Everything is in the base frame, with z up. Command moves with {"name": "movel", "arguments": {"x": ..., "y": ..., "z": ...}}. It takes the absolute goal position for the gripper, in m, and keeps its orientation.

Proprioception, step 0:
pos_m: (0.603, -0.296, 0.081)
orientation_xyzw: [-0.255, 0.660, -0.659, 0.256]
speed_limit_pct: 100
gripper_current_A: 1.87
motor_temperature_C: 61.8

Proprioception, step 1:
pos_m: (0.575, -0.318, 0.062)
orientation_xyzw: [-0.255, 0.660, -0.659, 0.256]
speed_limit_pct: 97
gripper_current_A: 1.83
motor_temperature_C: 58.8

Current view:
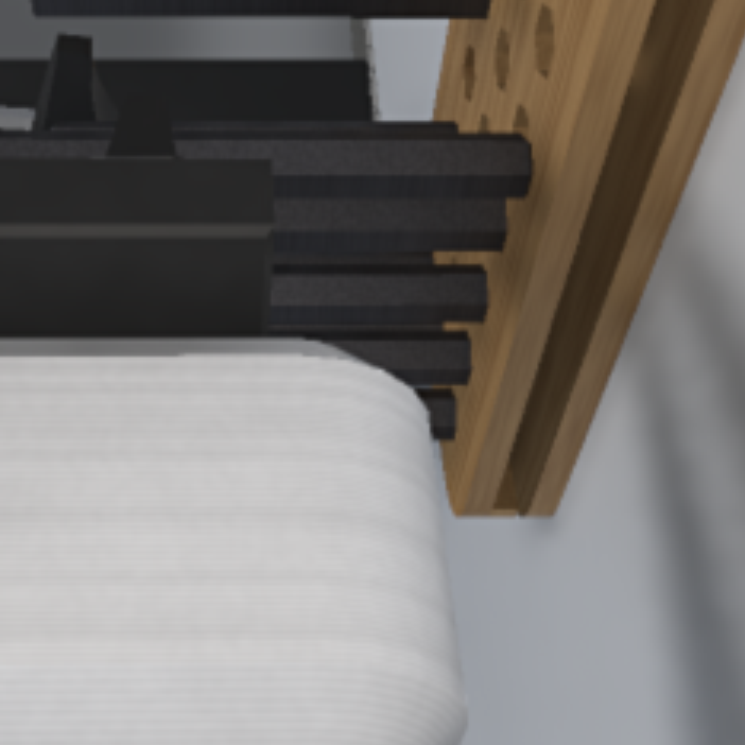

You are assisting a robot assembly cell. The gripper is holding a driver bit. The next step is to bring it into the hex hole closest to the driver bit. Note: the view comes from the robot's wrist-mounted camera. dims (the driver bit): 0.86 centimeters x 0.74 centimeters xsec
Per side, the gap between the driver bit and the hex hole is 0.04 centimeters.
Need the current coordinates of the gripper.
(0.575, -0.318, 0.062)
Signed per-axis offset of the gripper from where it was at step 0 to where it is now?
(-0.028, -0.022, -0.019)
